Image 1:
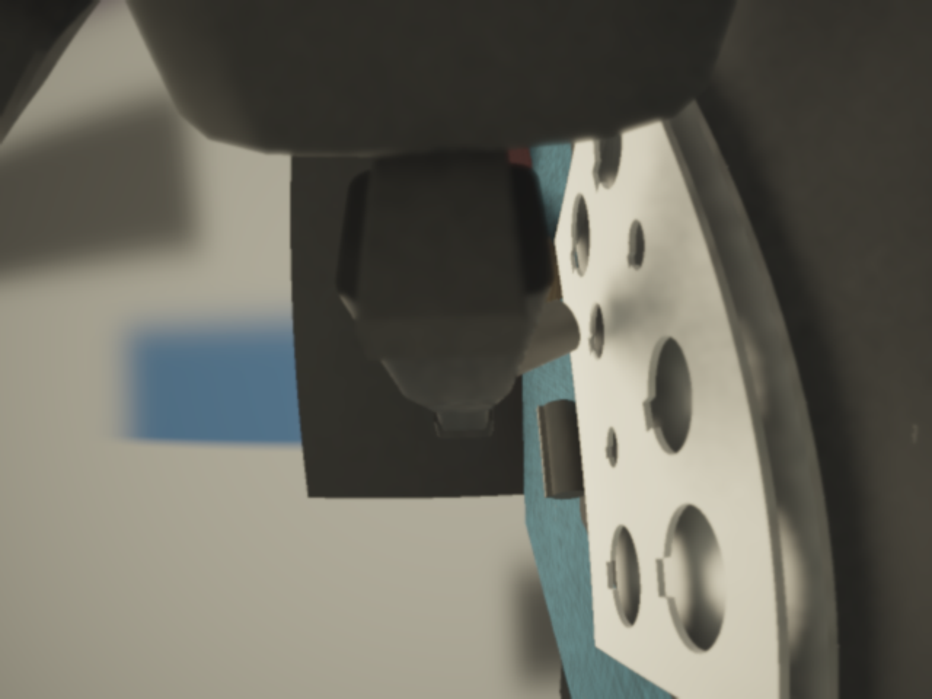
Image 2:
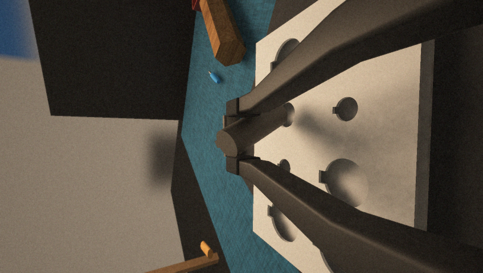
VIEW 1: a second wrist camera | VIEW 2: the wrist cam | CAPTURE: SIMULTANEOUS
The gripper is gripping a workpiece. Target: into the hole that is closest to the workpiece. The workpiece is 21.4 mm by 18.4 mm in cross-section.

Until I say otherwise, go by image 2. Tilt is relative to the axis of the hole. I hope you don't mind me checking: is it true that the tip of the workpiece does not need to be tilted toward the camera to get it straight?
No
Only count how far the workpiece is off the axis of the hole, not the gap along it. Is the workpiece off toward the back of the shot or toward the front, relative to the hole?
Toward the front
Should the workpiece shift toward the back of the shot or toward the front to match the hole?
Toward the back
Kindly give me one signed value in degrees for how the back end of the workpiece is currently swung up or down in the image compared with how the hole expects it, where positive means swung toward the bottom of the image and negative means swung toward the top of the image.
+24°
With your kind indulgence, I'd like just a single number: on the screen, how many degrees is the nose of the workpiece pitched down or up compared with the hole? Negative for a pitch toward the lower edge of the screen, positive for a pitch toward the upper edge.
+24°
